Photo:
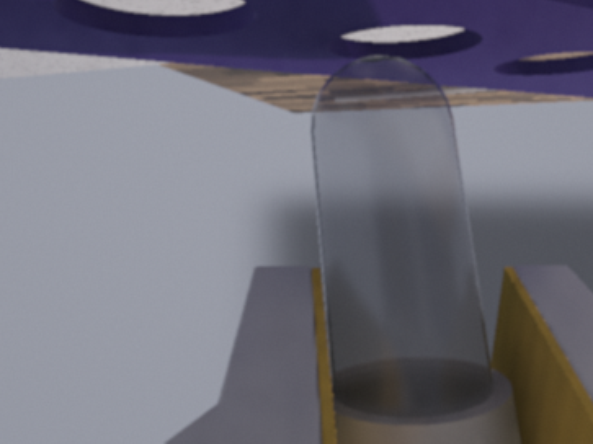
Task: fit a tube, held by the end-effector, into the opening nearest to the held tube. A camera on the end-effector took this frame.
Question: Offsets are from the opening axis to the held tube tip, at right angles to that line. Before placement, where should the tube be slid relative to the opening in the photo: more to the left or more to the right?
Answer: It should be slid more to the right.
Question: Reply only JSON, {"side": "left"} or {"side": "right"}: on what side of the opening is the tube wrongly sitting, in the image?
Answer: {"side": "left"}
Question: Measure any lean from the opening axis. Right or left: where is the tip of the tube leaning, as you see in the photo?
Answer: left
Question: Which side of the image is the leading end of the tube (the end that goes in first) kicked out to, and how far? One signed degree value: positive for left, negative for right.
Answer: 4°
